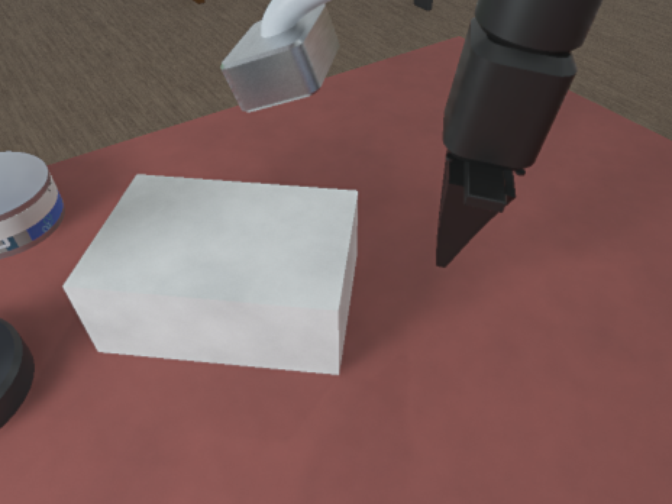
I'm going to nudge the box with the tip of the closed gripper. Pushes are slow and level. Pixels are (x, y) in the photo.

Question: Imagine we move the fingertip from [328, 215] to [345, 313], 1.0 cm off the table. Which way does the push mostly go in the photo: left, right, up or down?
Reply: down

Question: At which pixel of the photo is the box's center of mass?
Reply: [232, 268]

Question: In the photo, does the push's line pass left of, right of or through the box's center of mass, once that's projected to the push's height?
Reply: Right of it

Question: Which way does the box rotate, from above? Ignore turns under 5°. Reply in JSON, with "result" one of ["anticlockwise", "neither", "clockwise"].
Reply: {"result": "clockwise"}
